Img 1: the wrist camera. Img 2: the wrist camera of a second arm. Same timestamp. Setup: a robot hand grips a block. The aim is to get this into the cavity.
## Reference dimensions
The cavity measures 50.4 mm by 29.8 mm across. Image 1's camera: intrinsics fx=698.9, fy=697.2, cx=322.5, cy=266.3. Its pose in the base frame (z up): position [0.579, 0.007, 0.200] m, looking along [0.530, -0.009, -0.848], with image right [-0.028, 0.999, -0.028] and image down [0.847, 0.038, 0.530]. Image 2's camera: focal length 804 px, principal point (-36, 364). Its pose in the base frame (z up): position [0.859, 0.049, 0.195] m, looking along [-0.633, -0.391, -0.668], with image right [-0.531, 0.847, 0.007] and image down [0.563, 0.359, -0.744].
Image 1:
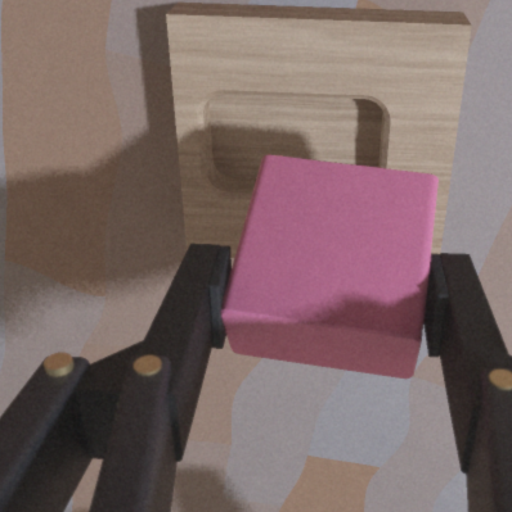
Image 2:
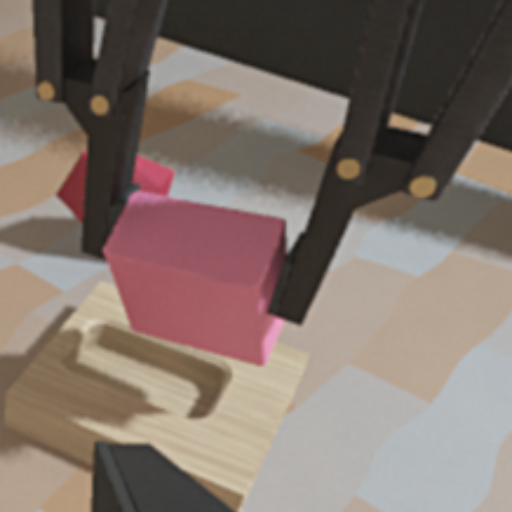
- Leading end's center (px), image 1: (348, 191)
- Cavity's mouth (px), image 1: (293, 149)
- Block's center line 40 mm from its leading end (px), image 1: (322, 333)
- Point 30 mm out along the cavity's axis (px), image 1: (285, 196)
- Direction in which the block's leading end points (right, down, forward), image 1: [0.17, -0.84, 0.51]
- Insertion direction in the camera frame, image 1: [0.03, -0.53, 0.85]
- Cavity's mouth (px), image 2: (145, 365)
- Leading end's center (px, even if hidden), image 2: (207, 318)
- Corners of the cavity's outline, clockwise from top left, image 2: (96, 316), (233, 367), (202, 421), (58, 363)
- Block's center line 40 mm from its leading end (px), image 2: (193, 243)
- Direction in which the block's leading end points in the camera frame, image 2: [0.34, 0.45, 0.82]
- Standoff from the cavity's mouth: 26 mm
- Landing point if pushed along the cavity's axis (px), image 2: (190, 381)
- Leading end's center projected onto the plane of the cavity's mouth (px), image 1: (348, 150)
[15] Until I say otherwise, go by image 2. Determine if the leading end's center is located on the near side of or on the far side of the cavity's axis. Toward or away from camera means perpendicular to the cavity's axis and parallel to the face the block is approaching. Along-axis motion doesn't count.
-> Near side
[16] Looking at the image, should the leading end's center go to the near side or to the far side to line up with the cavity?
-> Far side
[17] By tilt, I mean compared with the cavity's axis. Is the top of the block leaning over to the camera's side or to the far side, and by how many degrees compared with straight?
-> To the camera's side, 24.7 degrees.
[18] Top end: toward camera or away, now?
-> toward
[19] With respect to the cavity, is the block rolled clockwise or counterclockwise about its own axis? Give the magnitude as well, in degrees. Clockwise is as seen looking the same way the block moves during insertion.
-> 0.0°
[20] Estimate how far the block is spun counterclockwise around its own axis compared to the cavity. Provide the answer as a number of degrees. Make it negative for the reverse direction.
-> 0.0
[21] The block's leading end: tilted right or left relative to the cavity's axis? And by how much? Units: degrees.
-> Right, 13.0°
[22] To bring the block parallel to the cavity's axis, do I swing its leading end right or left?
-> Left
